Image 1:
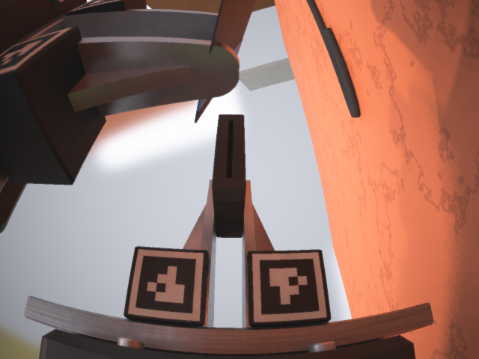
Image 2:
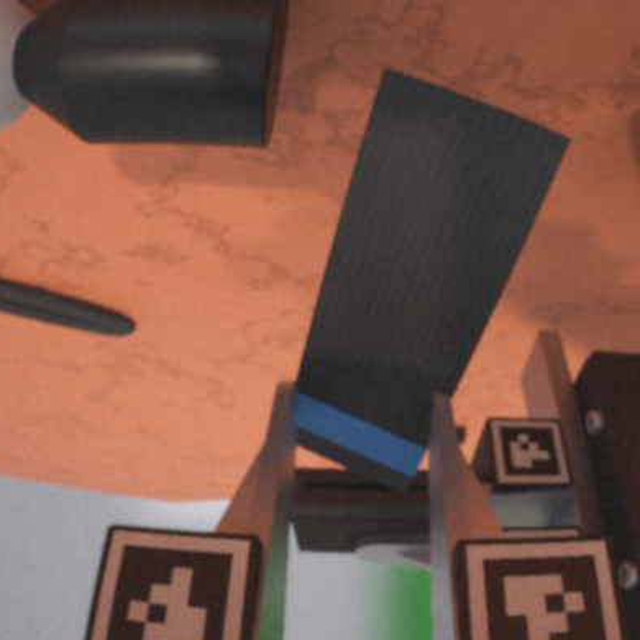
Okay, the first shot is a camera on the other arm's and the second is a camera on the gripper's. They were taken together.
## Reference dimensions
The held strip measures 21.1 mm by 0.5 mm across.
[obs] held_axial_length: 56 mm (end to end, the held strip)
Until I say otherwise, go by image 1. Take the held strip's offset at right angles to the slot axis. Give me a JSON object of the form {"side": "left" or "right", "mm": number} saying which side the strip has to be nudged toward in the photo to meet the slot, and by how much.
{"side": "right", "mm": 3}

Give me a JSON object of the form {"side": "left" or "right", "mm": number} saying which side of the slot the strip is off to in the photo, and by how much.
{"side": "left", "mm": 3}

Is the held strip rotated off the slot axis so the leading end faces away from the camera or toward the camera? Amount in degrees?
away, 16.0°

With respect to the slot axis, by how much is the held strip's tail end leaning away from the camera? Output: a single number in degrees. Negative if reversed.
-16.0

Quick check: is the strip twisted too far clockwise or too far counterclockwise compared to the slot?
clockwise

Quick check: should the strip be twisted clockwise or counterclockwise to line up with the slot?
counterclockwise

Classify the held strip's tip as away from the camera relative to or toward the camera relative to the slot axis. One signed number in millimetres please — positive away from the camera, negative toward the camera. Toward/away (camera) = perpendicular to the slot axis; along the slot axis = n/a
4

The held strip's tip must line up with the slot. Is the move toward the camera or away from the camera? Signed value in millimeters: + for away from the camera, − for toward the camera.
-4

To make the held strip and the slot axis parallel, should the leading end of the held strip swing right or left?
right

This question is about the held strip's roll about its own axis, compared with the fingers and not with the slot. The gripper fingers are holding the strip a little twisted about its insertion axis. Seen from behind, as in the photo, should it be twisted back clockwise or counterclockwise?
Counterclockwise

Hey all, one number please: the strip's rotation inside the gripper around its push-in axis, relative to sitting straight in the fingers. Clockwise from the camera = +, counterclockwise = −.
17.4°
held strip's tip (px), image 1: (215, 92)
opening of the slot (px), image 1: (230, 144)
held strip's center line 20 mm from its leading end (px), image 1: (236, 20)
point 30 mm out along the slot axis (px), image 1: (231, 28)
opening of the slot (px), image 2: (366, 486)
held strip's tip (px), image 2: (342, 465)
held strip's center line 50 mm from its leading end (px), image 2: (459, 148)
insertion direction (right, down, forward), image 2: [-0.02, 0.61, 0.79]
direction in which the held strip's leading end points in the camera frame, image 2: [-0.28, 0.75, 0.60]
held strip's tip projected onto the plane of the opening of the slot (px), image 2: (345, 503)
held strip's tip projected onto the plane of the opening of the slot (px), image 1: (216, 135)
